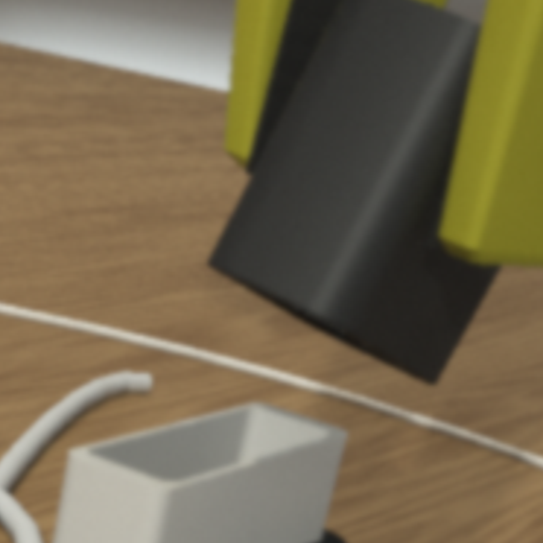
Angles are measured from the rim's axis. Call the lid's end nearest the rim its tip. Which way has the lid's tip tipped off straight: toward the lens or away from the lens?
Toward the lens, by 13°.
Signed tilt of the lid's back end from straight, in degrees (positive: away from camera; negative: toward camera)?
+13°
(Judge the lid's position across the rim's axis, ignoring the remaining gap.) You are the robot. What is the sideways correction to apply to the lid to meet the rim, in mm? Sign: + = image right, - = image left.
-7.5 mm
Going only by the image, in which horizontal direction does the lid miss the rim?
Rightward
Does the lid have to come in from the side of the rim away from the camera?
Yes
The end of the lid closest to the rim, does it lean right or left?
It leans left.
